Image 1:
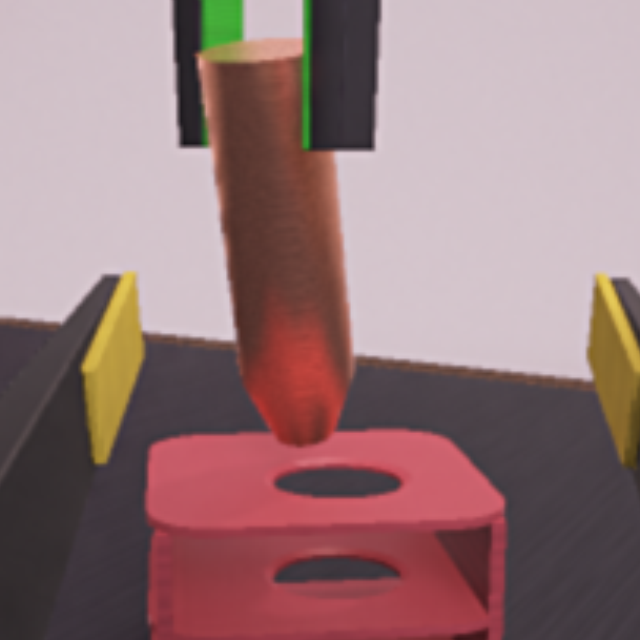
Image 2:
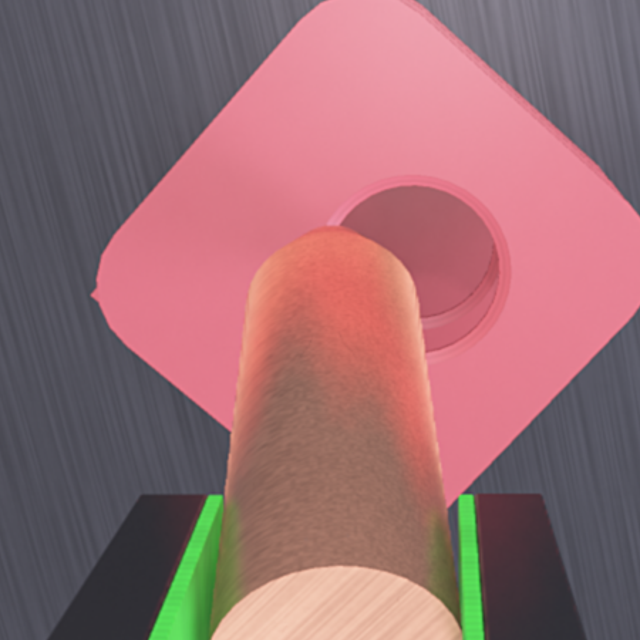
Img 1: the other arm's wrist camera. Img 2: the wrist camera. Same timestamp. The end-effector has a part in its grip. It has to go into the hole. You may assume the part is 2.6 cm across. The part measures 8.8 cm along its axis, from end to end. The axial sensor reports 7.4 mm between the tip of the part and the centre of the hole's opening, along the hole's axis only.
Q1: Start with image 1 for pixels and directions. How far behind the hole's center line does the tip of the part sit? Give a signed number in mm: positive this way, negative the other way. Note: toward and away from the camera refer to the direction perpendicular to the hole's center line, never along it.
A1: 11.0

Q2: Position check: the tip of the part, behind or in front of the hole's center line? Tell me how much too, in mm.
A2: Behind, 11.0 mm

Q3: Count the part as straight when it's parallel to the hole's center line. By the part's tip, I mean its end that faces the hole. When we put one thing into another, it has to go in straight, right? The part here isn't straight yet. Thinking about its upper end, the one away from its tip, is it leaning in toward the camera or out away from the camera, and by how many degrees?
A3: In toward the camera, 14 degrees.

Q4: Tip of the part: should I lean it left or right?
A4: Left.

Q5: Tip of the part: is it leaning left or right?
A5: Right.

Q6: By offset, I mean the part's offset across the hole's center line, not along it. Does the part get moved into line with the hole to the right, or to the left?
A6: right

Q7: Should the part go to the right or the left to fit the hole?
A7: It should go to the right.
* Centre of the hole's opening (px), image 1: (337, 476)
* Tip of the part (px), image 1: (304, 432)
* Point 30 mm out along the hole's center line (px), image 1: (339, 345)
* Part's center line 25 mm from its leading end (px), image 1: (293, 334)
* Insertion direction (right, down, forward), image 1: [-0.01, 0.99, 0.17]
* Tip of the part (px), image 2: (331, 262)
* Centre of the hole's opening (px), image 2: (412, 272)
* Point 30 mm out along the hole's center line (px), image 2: (409, 320)
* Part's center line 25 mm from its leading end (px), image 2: (333, 342)
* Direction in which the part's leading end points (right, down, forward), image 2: [-0.08, -0.44, 0.89]
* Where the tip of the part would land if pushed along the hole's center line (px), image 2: (335, 252)
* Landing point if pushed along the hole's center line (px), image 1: (304, 463)

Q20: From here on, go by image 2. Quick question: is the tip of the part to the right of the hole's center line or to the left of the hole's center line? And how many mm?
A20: Left, 12.9 mm

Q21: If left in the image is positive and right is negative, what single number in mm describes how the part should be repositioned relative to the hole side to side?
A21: -12.9 mm
